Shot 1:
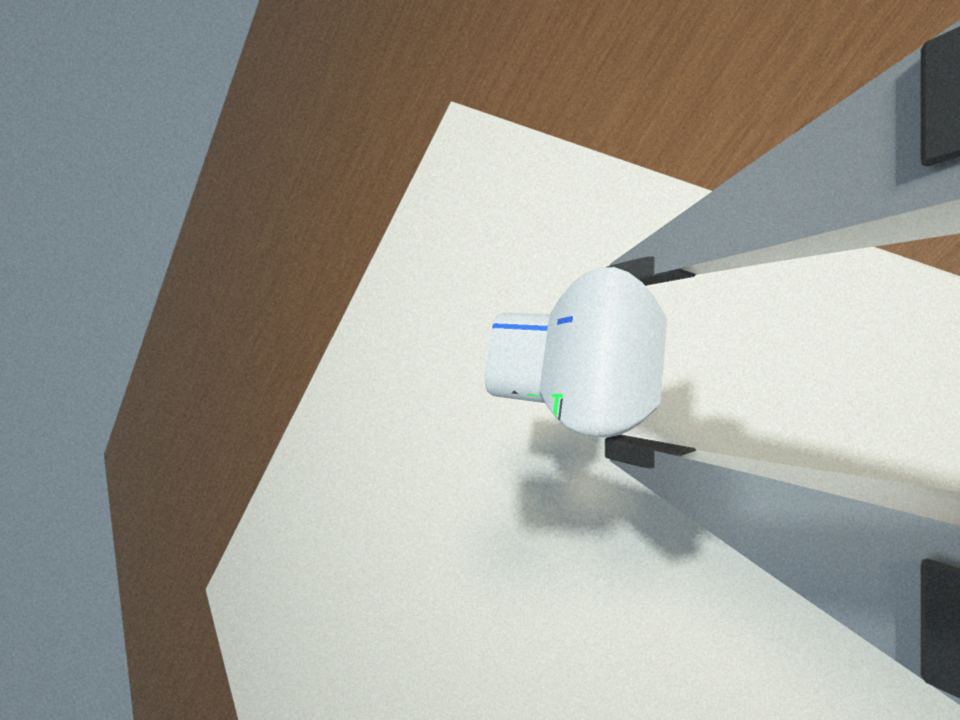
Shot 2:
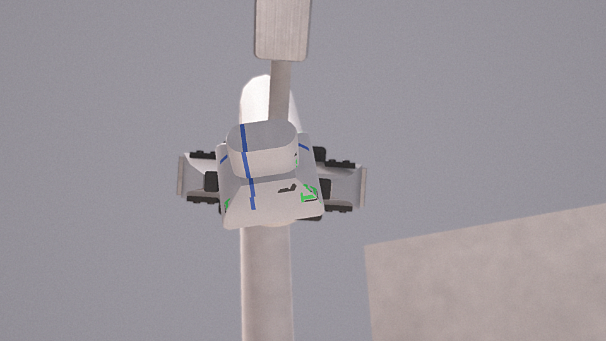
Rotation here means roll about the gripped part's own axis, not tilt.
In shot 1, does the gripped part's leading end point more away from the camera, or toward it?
away
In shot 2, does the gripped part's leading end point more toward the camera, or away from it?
toward
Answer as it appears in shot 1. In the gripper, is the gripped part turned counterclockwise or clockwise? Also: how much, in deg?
clockwise, 11°
